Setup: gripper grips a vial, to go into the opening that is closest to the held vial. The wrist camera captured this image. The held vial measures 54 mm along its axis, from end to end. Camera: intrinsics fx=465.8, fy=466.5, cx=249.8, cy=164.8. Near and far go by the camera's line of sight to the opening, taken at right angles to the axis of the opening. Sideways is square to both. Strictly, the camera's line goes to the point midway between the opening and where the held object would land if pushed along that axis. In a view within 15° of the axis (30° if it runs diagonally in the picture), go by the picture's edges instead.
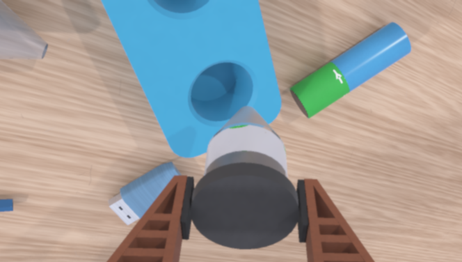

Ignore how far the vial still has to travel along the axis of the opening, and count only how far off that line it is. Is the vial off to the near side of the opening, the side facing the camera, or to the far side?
near
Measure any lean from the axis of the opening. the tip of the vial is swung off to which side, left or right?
right
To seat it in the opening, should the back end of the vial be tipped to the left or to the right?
right
